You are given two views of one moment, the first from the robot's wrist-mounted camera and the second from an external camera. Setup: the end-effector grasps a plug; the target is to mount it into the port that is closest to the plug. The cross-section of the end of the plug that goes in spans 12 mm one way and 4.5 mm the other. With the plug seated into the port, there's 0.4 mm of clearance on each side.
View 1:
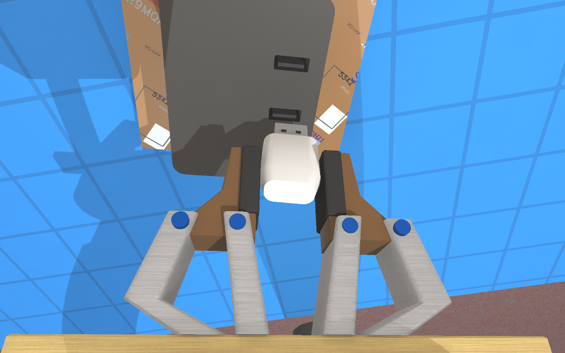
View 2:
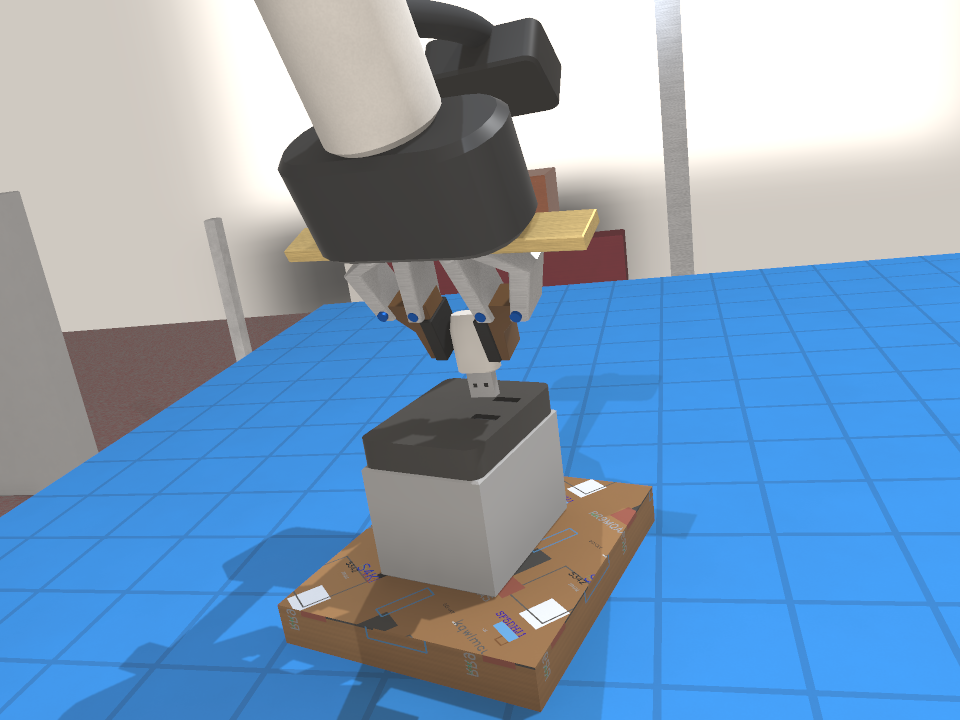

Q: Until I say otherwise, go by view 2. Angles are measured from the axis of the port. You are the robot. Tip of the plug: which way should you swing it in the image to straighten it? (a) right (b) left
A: b

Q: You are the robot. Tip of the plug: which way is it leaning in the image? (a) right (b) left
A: a

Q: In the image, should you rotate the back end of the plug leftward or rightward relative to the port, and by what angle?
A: Rightward, 3.5°

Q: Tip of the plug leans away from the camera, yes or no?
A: No

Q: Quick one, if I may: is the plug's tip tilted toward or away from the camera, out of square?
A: Toward

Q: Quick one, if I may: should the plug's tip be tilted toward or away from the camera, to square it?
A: Away

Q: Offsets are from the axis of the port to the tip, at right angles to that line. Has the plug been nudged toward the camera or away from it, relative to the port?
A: Toward it

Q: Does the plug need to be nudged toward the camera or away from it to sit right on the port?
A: Away from it

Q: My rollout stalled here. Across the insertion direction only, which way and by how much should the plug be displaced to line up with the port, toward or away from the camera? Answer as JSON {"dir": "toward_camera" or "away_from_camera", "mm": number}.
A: {"dir": "away_from_camera", "mm": 1.1}

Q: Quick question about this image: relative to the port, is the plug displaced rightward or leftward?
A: It's displaced rightward.
